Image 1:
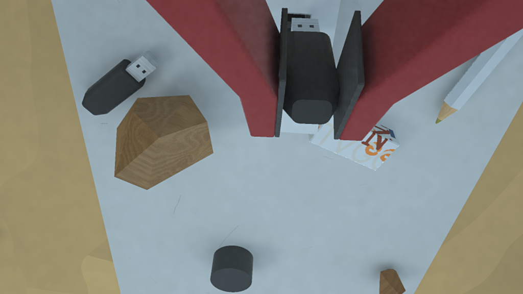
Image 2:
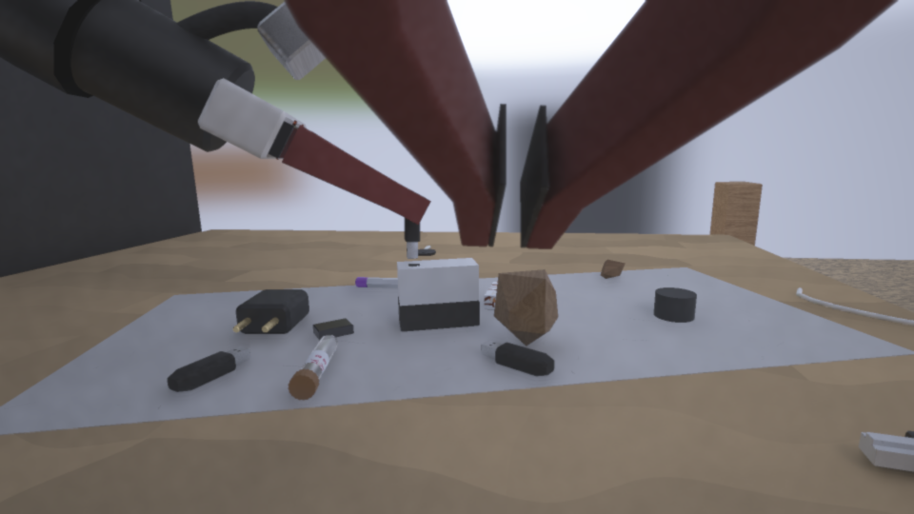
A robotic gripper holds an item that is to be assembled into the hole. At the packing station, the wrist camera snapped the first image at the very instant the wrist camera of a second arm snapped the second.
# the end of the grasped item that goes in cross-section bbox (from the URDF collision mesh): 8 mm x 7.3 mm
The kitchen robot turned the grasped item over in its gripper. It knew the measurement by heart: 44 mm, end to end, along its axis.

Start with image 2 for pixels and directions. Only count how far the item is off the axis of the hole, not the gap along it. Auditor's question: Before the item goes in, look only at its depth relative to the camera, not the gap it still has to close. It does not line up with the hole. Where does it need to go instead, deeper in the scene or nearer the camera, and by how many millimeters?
Nearer the camera, 2 mm
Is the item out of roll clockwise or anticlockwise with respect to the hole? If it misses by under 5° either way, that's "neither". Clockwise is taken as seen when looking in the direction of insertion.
neither
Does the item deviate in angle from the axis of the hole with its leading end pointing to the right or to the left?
Left
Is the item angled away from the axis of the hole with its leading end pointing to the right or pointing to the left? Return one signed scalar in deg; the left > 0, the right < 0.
+2
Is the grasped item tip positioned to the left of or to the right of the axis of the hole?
Left
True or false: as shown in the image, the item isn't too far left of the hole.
False
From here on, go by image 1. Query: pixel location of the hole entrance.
(295, 26)
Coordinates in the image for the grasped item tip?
(303, 29)
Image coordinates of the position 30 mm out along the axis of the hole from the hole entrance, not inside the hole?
(298, 71)
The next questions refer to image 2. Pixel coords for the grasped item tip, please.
(412, 257)
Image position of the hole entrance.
(414, 265)
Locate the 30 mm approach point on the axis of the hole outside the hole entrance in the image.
(412, 222)
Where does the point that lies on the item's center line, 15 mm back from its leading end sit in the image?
(412, 236)
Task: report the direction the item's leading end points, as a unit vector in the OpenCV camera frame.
[-0.02, 0.98, 0.21]
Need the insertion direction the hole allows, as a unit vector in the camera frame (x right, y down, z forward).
[0.02, 0.98, 0.21]
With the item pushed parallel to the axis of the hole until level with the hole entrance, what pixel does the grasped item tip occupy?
(412, 264)
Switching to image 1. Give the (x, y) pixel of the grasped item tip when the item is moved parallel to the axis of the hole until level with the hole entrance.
(303, 22)
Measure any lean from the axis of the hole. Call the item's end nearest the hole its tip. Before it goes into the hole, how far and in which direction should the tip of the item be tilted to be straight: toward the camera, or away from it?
2° away from the camera
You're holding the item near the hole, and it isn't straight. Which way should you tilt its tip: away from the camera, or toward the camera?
away
